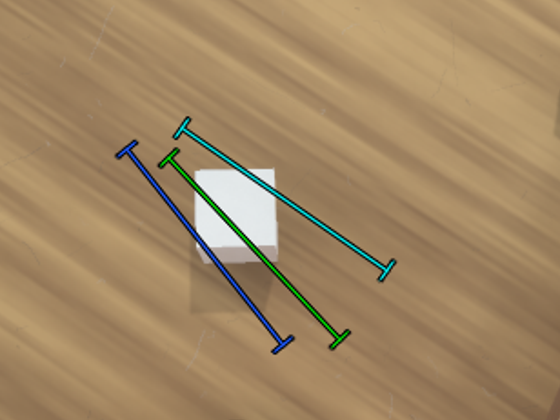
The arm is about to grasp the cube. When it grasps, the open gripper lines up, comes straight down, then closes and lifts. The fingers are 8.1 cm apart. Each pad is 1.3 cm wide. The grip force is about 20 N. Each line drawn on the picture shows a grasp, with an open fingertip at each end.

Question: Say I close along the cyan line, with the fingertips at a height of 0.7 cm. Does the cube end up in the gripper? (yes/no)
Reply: no
